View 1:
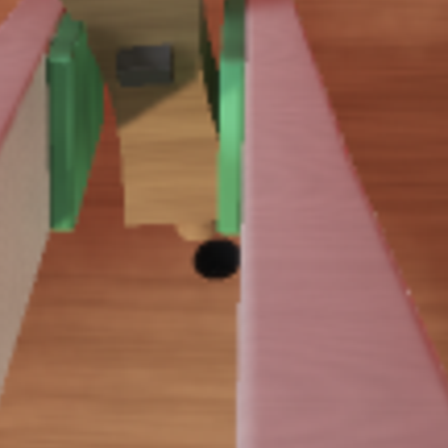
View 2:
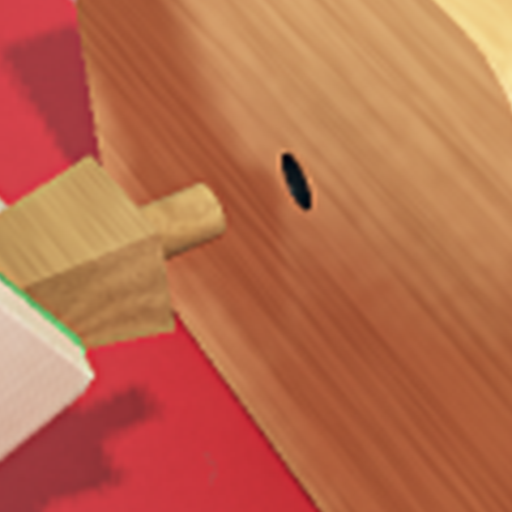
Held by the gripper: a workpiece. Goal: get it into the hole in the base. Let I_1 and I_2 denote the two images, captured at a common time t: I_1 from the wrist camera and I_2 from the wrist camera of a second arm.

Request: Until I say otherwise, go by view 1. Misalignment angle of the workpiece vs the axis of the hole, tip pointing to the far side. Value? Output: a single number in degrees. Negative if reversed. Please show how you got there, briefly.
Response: If it were straight, the workpiece would be seen about 37° from end-on
It's seen about 37° from end-on
Its rear end leans 37 - 37 = 0°
Answer: 0

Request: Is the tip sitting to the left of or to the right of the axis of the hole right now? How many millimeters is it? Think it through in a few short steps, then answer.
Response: Tip at [199, 223], hole at [217, 258]
Gap along the axis ≈ 9.4 mm
Pushed straight in, it lands at [207, 270]
Its miss has a component of 11.9 px left
Scale that way ≈ 8.33 px/mm
Offset = 11.9 / 8.33 = 1.4 mm
Answer: 1.4 mm left

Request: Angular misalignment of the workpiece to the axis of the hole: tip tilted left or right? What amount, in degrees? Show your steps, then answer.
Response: Tip at [199, 223]
30 mm back along its center line: [155, 46]
If it were straight, that would be at [165, 44]
The difference has a component of 10.0 px left
At about 9.93 px/mm, that's 10.0 / 9.93 = 1.0 mm
Its rear end leans asin(1.0 / 30) = 2° that way, so its tip points right
Answer: 2° right

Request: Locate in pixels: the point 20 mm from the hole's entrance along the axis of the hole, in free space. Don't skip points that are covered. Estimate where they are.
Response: [199, 153]

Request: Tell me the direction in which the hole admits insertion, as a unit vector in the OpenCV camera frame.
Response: [0.10, 0.70, 0.71]

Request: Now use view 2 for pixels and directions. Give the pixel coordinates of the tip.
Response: [211, 209]

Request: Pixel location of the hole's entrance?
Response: [296, 182]

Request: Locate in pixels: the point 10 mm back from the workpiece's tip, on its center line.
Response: [114, 249]

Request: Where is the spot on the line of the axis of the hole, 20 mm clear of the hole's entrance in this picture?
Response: [105, 257]

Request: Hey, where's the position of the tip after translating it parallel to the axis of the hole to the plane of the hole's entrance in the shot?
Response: [300, 174]
